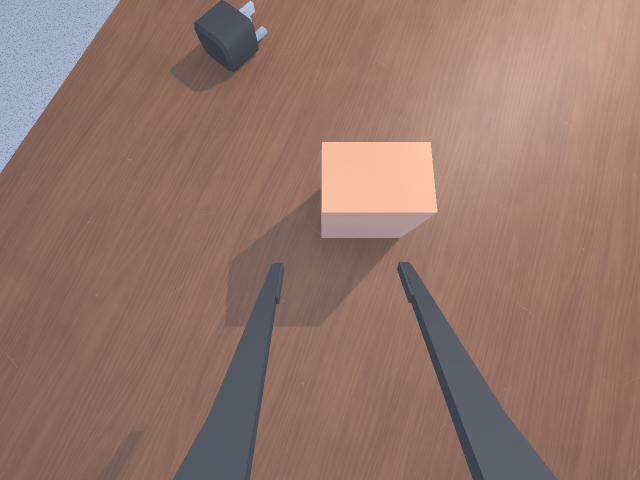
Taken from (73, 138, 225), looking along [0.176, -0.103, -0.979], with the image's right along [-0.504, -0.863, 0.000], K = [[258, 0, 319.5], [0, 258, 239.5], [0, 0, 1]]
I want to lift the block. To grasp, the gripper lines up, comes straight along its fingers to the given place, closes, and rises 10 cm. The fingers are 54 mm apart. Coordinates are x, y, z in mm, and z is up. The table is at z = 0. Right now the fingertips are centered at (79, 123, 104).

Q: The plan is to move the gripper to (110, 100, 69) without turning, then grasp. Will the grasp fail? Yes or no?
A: Yes

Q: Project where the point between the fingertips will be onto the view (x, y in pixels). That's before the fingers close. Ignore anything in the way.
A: (343, 211)

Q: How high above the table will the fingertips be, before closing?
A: 69 mm
